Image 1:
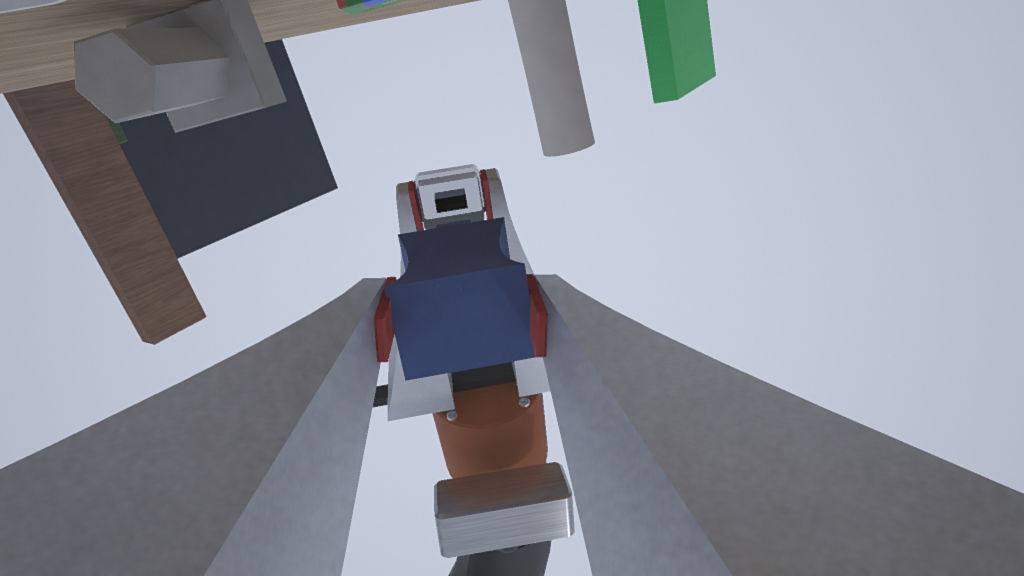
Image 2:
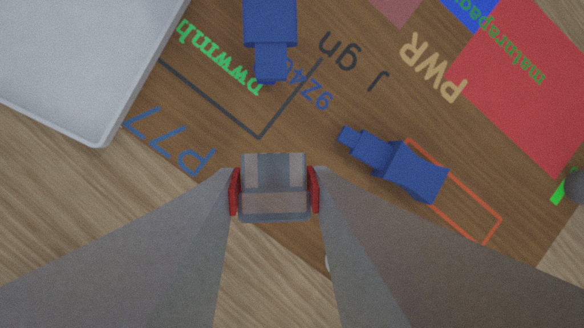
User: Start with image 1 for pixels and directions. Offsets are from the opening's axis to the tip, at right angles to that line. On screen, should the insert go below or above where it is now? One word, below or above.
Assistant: above

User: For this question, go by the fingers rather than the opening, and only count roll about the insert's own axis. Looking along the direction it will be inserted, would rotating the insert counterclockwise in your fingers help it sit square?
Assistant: No

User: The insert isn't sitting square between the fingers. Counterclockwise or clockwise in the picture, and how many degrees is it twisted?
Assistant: Counterclockwise, 8°

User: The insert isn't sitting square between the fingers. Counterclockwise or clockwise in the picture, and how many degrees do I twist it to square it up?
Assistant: Clockwise, 8°
